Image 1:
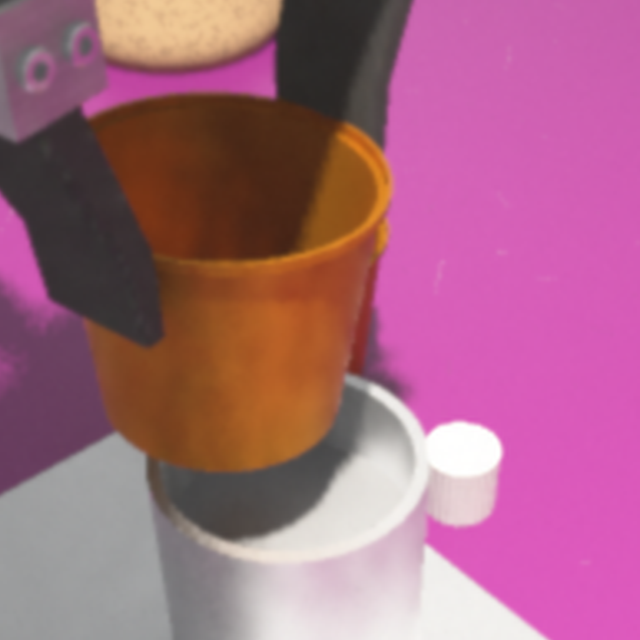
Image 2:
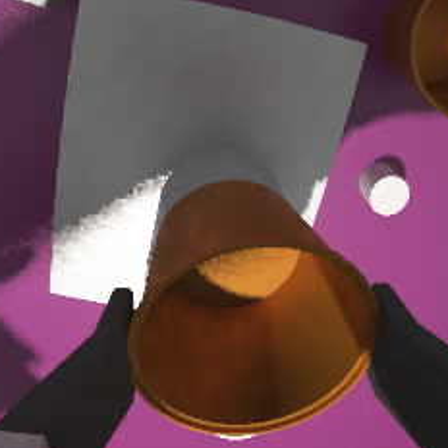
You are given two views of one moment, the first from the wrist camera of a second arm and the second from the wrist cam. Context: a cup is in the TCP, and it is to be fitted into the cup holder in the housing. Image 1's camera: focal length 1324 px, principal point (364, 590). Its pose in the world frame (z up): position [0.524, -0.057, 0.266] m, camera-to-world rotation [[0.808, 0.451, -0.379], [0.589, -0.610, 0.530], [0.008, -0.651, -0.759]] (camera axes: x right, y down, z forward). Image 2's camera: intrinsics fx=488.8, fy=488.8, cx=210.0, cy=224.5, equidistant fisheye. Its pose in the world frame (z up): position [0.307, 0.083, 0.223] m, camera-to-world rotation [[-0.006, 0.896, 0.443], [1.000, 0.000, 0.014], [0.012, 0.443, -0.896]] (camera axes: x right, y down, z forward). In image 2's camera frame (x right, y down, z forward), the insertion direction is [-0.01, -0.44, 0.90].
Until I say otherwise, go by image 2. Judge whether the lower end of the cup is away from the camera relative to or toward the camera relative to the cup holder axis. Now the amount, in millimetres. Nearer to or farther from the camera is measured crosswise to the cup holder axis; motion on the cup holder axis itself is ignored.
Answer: Toward, 17 mm
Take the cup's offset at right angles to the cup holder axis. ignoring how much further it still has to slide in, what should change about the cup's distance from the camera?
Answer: make it farther
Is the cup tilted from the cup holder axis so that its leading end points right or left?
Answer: Left
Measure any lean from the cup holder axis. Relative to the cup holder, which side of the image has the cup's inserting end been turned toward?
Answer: Left
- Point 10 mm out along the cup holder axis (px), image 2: (228, 297)
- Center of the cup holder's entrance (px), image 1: (288, 457)
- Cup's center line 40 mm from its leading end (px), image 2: (251, 330)
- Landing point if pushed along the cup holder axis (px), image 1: (224, 423)
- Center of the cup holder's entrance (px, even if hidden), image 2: (227, 280)
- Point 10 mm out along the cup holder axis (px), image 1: (286, 420)
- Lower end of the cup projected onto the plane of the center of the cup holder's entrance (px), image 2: (229, 237)
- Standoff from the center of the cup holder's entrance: 8 mm
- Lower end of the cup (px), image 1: (221, 395)
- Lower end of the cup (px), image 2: (230, 249)
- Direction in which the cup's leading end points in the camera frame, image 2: [-0.10, -0.46, 0.88]
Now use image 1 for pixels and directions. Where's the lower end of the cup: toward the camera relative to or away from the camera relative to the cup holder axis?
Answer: Away
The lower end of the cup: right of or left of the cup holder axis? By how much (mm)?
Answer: Left, 12 mm
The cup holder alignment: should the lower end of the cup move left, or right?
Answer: Right
